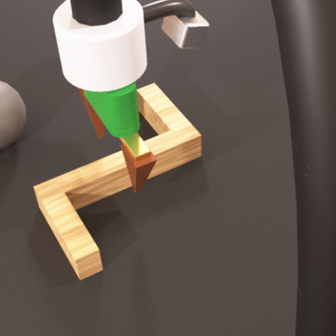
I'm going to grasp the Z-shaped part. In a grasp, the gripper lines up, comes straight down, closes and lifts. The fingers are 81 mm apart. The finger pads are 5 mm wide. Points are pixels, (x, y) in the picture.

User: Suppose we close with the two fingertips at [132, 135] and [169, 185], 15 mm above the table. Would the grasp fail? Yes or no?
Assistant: No
